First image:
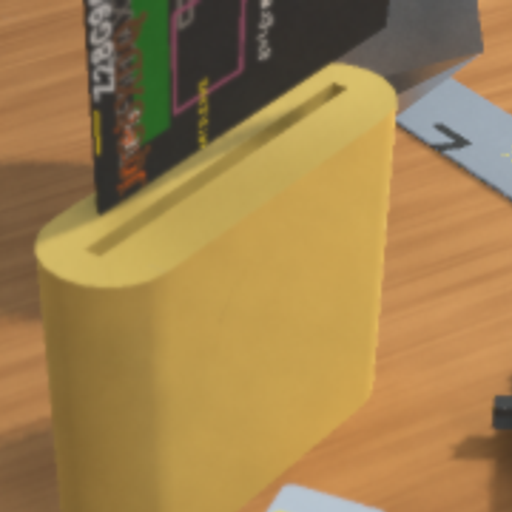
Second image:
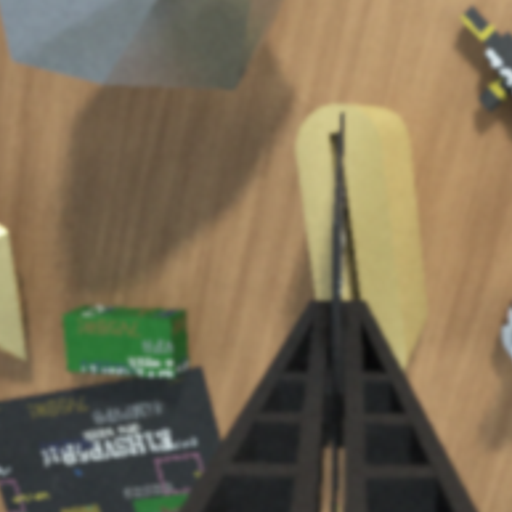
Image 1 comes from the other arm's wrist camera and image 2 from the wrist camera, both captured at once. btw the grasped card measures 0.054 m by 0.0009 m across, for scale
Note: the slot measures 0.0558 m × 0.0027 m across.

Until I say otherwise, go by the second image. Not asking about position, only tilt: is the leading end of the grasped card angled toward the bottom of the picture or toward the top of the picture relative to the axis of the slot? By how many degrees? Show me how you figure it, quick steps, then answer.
Leading end at [341, 233]
50 mm back along its center line: [338, 317]
If it were straight, that would be at [282, 271]
The difference has a component of 45.1 px toward the bottom of the picture
At about 5.74 px/mm, that's 45.1 / 5.74 = 7.9 mm
Its tail end leans asin(7.9 / 50) = 9° that way, so its leading end points toward the top of the picture
=> up, 9°

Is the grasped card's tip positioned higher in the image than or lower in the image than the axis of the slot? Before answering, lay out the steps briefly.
Leading end at [341, 233], slot at [349, 254]
Gap along the axis ≈ 4.3 mm
Pushed straight in, it lands at [345, 230]
Its miss has a component of 23.2 px toward the top of the picture
Scale that way ≈ 4.28 px/mm
Offset = 23.2 / 4.28 = 5.4 mm
=> higher

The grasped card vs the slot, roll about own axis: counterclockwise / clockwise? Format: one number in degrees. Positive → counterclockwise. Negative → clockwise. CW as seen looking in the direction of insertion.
-9

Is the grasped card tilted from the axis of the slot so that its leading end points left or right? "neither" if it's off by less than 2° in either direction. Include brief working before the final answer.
Leading end at [341, 233]
50 mm back along its center line: [338, 317]
If it were straight, that would be at [282, 271]
The difference has a component of 53.9 px right
At about 5.7 px/mm, that's 53.9 / 5.7 = 9.5 mm
Its tail end leans asin(9.5 / 50) = 11° that way, so its leading end points left
=> left

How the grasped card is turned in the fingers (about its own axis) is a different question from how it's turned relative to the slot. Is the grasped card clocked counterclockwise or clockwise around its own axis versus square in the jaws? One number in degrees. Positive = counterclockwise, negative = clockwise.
0
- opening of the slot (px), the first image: [223, 164]
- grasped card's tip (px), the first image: [246, 117]
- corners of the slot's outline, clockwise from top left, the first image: [84, 249], [333, 82], [348, 88], [99, 256]
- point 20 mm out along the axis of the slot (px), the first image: [223, 19]
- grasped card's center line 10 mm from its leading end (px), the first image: [248, 57]
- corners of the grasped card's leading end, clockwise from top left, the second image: [340, 118], [344, 118], [342, 336], [338, 336]
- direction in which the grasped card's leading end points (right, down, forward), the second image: [0.02, -0.39, 0.92]
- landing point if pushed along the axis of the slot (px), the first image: [245, 147]

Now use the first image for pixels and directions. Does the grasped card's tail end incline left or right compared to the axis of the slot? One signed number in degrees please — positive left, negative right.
-1

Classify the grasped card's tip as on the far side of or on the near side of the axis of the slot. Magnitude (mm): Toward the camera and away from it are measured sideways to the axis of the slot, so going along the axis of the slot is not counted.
far side, 4.6 mm
